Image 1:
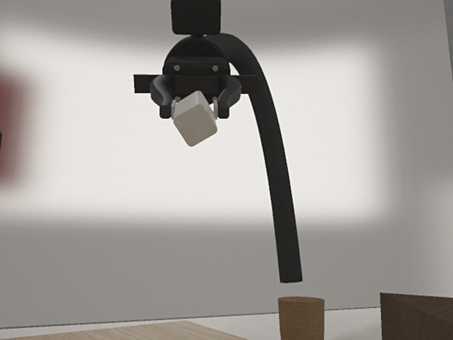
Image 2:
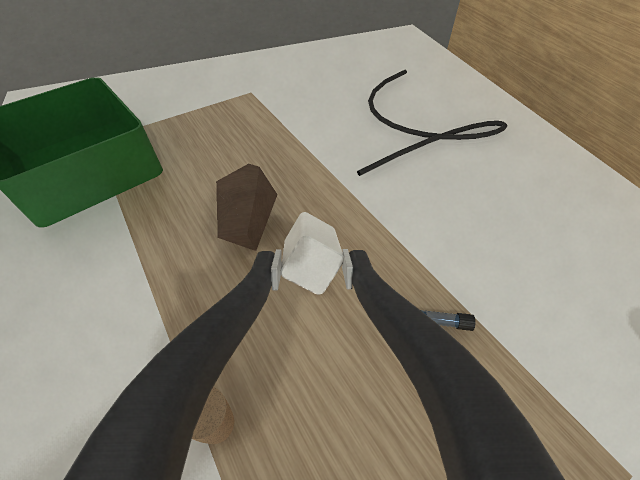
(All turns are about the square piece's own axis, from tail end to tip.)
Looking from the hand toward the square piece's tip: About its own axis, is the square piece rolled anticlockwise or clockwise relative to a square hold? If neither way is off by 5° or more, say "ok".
Clockwise
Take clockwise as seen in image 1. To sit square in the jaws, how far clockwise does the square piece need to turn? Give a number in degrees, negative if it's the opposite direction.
31
